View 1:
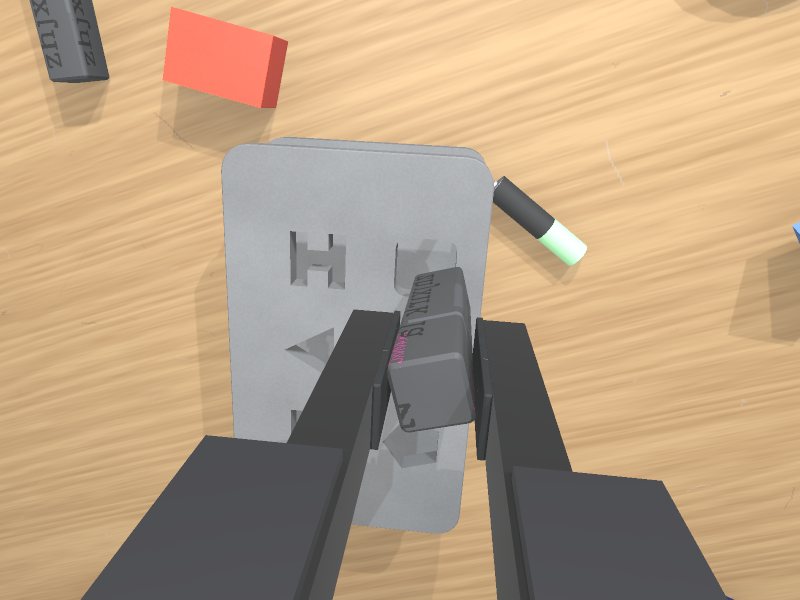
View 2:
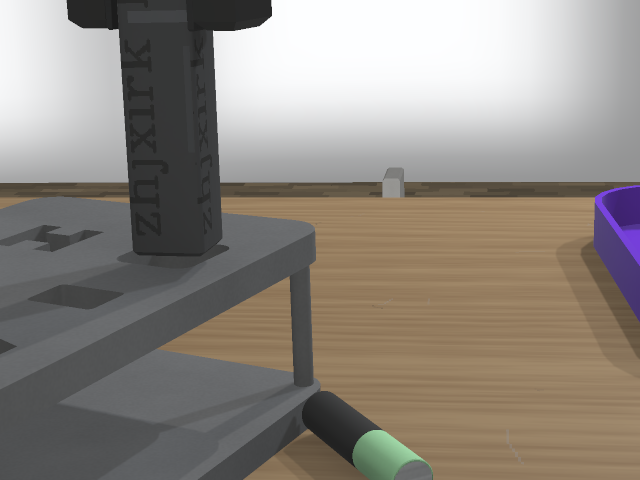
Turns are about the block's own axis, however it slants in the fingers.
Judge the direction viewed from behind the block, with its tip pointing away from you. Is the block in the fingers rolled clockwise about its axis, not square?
No
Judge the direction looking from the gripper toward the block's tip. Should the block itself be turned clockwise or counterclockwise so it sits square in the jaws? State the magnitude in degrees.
Clockwise, 16.3°
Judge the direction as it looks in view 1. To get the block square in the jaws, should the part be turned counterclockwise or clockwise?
Clockwise
